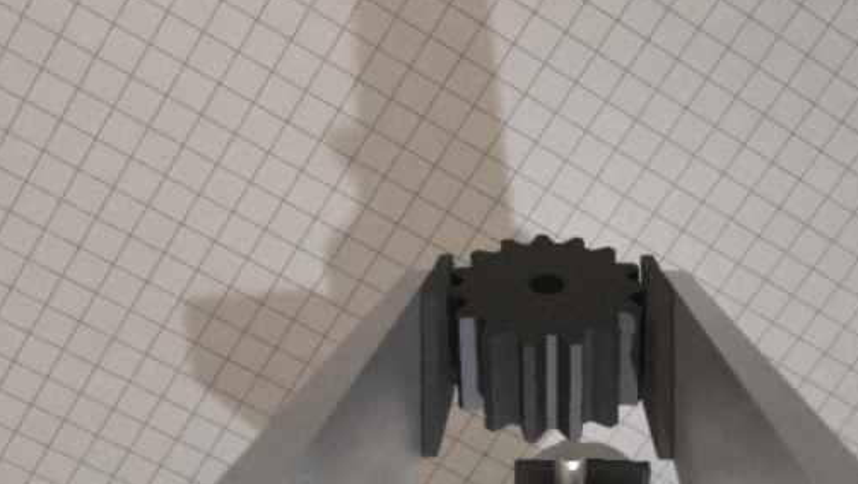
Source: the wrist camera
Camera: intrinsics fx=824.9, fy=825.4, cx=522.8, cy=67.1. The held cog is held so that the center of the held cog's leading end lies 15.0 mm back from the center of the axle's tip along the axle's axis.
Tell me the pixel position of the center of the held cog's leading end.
[547, 371]
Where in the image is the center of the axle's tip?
[570, 450]
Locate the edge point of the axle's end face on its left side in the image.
[554, 449]
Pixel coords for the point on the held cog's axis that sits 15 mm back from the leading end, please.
[546, 288]
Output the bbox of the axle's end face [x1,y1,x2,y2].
[555, 438, 586, 461]
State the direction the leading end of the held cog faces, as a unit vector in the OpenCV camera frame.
[0.01, 0.95, 0.30]
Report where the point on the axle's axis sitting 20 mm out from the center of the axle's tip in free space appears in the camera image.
[571, 344]
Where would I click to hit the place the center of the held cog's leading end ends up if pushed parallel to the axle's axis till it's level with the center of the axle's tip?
[547, 449]
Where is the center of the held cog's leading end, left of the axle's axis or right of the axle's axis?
left
